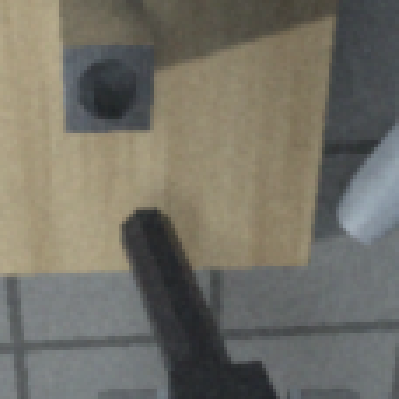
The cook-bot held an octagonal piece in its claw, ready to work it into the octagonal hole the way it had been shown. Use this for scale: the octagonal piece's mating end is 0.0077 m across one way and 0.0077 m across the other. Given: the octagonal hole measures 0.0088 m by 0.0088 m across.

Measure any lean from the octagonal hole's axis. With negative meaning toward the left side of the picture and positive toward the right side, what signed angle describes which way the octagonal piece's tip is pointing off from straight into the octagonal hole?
-6°

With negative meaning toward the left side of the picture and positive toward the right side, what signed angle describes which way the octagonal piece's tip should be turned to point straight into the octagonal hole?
+6°

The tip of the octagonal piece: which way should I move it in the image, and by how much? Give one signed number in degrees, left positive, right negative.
-6°

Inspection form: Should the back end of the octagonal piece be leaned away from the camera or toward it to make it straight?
The back end should be leaned 2° toward the camera.

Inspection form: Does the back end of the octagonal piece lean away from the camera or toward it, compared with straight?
The back end leans 2° away from the camera.

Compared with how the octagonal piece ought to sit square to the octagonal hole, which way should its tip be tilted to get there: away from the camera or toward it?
Away from the camera

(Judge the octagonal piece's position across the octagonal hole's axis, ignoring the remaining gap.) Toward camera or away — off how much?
19.4 mm away from the camera.

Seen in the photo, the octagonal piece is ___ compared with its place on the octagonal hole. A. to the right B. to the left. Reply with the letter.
A

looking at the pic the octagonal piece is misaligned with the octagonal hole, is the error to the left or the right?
to the right

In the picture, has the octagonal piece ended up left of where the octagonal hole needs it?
No
